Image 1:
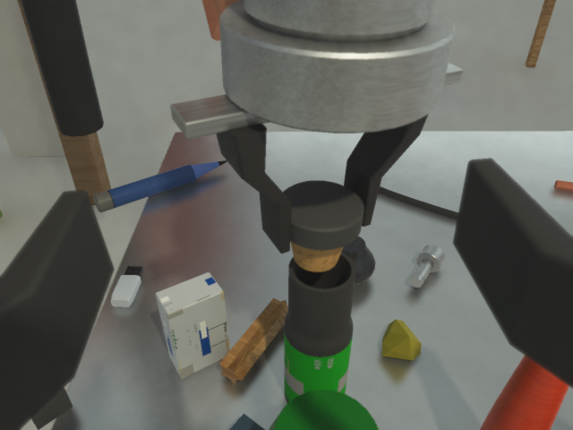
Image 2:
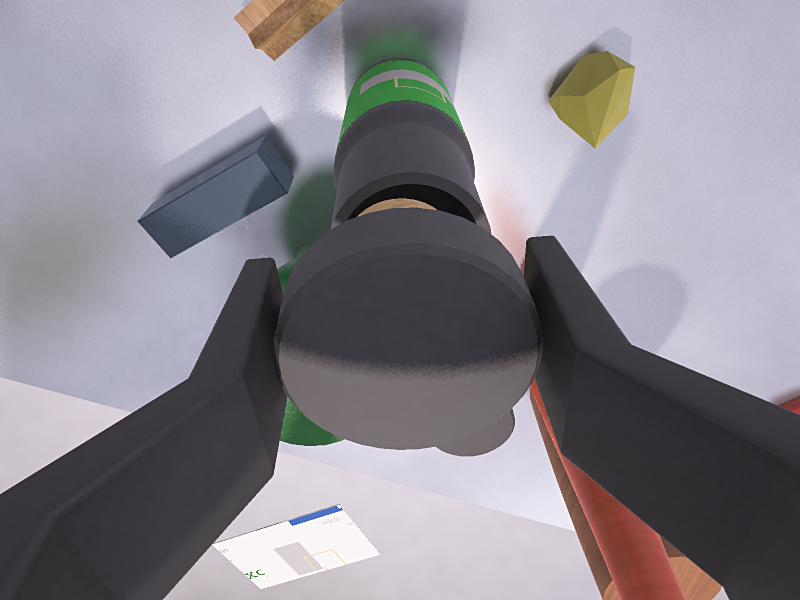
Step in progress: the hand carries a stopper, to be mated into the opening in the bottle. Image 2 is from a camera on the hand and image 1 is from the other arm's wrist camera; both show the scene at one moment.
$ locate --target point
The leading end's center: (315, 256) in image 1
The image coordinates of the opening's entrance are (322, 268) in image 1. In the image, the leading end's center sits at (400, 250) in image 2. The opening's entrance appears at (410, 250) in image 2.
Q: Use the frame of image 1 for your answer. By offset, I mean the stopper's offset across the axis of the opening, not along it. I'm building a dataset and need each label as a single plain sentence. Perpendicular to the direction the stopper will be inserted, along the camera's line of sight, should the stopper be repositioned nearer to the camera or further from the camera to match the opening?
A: It should be repositioned nearer to the camera.
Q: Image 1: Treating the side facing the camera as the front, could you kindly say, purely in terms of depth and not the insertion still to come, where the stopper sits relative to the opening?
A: Behind it
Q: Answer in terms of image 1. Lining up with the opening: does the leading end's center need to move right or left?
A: right
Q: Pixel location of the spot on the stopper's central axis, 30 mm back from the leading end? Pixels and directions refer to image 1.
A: (320, 207)
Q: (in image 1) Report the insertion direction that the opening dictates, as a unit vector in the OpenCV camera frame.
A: [0.01, 0.81, 0.59]
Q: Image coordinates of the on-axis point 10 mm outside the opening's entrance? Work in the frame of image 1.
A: (323, 252)
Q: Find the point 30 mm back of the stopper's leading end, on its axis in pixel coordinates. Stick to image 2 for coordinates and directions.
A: (408, 354)
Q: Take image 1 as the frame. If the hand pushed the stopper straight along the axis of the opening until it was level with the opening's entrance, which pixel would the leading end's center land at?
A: (315, 265)
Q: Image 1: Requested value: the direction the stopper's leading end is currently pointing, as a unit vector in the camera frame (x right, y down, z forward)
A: [-0.02, 0.79, 0.61]
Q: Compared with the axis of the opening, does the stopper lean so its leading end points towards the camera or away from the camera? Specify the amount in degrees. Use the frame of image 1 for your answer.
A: away, 1 degree
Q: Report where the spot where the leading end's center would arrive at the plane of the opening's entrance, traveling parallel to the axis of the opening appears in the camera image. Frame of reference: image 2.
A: (399, 236)
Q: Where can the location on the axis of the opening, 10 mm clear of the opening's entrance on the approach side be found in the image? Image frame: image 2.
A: (412, 276)
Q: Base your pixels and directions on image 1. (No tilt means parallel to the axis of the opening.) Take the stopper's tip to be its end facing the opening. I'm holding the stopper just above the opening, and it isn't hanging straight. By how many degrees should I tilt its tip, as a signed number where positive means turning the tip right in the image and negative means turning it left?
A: 2°
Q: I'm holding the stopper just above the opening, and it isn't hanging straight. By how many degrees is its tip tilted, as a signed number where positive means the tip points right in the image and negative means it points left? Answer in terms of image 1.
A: -2°
